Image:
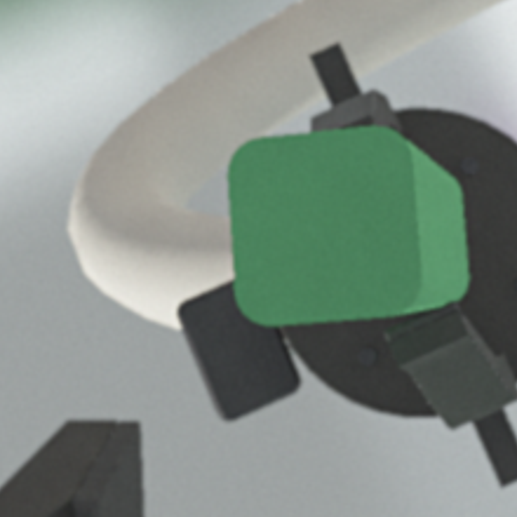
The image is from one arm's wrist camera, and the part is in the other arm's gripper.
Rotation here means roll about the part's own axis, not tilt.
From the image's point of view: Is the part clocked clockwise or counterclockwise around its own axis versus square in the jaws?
clockwise

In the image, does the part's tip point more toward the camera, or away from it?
toward

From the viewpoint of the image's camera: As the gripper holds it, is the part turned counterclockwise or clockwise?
clockwise
